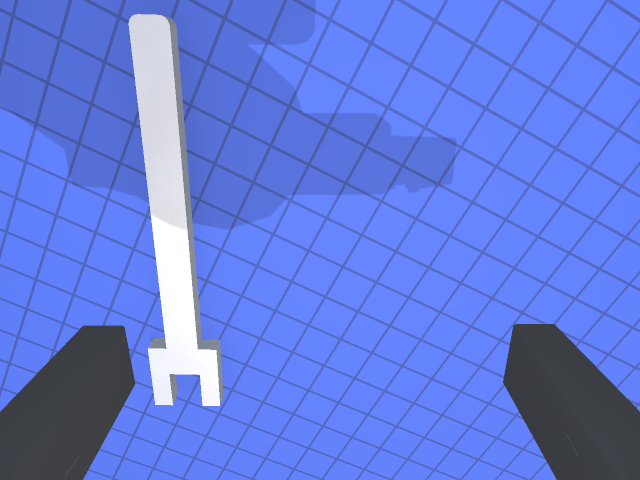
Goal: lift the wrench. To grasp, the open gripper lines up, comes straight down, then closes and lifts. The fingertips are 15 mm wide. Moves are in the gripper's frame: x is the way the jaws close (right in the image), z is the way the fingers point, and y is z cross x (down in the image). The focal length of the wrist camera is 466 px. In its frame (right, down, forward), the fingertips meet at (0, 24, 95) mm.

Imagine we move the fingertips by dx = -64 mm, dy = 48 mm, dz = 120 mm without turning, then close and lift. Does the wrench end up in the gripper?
Yes.

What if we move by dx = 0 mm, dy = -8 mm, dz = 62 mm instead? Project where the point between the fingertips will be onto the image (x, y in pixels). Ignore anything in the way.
(318, 216)

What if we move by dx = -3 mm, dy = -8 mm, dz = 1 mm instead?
(302, 319)

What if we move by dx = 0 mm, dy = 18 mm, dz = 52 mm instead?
(319, 303)
